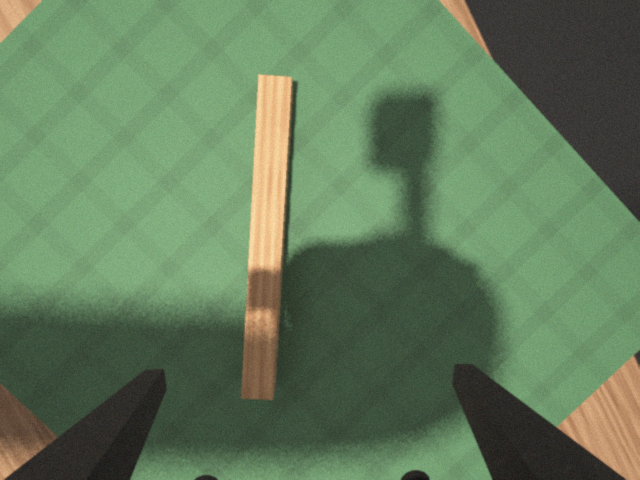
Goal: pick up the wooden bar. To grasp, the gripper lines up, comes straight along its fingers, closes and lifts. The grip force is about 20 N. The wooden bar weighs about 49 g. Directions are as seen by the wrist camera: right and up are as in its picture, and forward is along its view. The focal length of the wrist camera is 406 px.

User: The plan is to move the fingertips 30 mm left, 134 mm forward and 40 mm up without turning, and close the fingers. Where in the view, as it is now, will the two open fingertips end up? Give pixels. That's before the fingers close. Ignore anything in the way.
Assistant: (199, 240) and (336, 238)

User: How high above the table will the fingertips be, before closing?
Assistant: 13 mm

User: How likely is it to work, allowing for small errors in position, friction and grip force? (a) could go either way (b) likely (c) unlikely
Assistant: b

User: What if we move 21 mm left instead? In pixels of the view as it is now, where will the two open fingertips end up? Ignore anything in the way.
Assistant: (94, 378) and (383, 373)

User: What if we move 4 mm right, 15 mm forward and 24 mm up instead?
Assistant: (194, 289) and (449, 286)
